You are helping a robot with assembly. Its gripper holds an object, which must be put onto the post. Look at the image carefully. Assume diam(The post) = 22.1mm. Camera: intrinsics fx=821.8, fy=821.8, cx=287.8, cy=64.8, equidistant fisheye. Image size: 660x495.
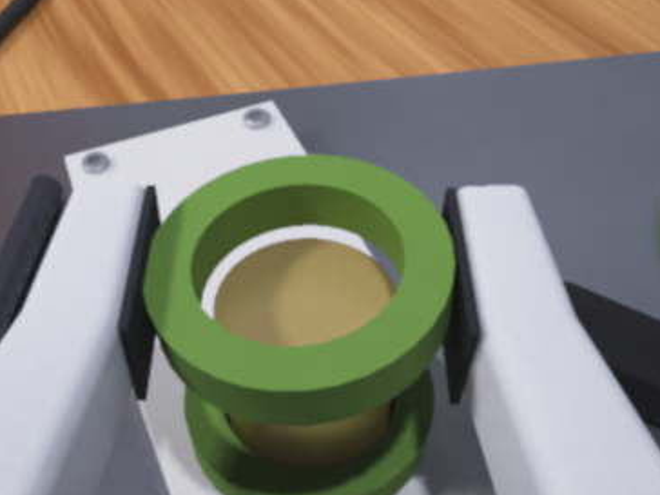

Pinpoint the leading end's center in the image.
(302, 299)
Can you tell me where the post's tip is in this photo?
(306, 306)
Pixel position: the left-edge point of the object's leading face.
(157, 307)
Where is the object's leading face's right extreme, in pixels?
(449, 286)
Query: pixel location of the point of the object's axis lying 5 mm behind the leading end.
(298, 271)
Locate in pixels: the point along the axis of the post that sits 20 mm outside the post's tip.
(302, 184)
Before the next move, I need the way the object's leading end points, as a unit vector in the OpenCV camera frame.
[0.09, 0.81, 0.58]
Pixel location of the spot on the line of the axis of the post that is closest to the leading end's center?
(305, 294)
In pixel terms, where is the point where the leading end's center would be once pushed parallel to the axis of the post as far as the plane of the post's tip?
(302, 311)
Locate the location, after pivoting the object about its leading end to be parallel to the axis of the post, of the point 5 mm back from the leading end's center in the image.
(301, 271)
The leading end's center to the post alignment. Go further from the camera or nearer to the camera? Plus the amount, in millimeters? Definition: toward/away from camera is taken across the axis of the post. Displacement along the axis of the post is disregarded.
further, 1 mm
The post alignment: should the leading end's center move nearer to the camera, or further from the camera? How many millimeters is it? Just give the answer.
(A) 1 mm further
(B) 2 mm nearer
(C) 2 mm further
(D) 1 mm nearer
A
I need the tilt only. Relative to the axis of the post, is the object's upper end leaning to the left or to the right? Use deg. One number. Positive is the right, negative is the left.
-3
